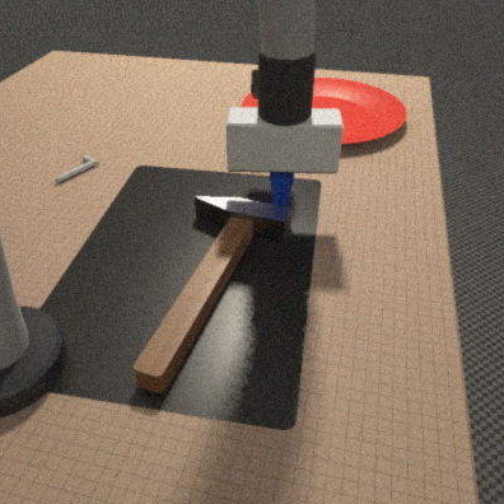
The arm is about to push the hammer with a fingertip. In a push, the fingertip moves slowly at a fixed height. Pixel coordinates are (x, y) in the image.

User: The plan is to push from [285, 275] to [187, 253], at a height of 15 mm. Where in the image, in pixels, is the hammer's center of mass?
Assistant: [244, 225]

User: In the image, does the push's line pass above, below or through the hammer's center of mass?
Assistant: Below it

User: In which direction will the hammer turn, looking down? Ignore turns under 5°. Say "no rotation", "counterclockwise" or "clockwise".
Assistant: clockwise
